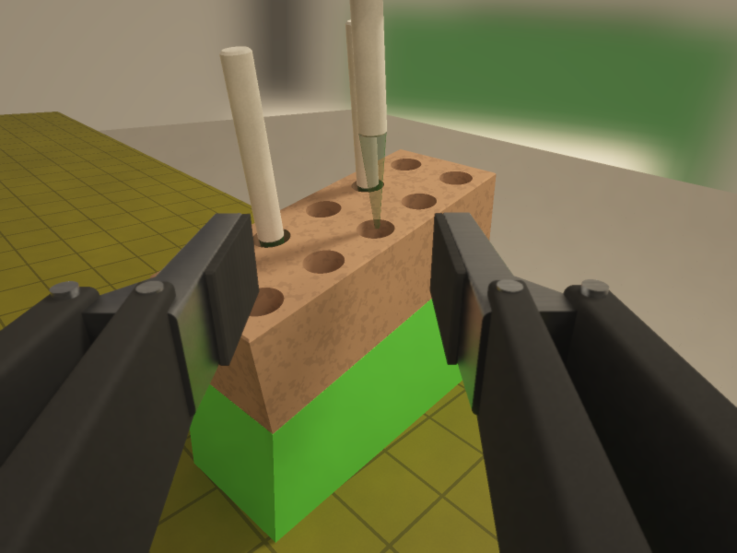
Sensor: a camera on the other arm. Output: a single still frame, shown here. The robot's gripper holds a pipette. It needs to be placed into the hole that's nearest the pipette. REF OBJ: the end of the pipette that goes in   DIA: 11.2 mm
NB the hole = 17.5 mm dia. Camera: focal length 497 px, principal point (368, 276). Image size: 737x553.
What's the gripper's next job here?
It's lined up and straight, so guide it straight in.
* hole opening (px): (375, 228)
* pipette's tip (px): (377, 227)
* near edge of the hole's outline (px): (375, 238)
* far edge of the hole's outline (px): (375, 219)
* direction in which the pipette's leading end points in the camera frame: [0.05, 0.82, 0.57]
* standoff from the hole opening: 0 mm
